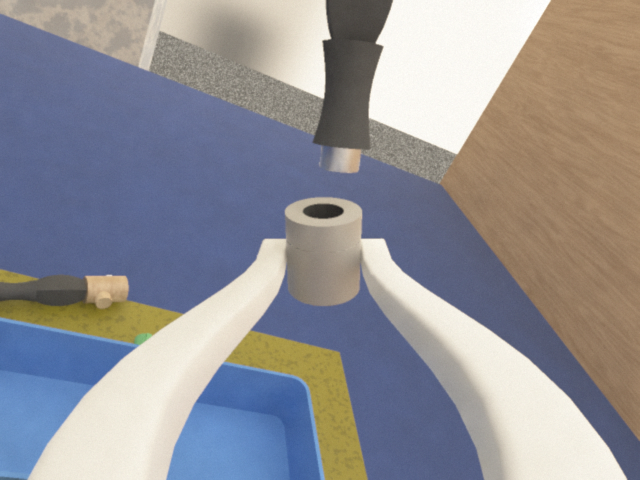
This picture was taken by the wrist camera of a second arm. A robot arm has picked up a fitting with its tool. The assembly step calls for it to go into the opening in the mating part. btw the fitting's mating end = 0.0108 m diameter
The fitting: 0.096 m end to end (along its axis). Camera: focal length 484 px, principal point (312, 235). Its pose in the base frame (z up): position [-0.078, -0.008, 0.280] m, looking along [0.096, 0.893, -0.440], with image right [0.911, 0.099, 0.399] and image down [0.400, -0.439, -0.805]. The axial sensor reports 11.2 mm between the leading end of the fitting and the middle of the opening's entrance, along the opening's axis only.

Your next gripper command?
Swing the fitting's rear end 6 deg left and 9 deg closer to the camera, pivoting on its tip. Shift the fitting 4.2 mm left and 2.3 mm closer to the camera. Then guide it straight in.
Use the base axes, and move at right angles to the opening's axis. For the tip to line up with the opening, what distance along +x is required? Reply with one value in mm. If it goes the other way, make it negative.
-3.7
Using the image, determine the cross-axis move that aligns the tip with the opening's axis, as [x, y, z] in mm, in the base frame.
[-3.7, -2.6, -1.6]
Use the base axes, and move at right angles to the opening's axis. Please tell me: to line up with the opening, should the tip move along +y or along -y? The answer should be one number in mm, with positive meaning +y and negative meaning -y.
-2.6
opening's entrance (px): (323, 210)
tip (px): (338, 169)
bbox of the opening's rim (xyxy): [302, 203, 344, 218]
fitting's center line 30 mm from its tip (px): (352, 52)
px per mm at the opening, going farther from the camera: 1.4
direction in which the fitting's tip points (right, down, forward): [-0.10, 0.96, 0.27]
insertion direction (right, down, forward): [0.01, 0.91, 0.42]
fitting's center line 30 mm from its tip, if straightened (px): (340, 51)
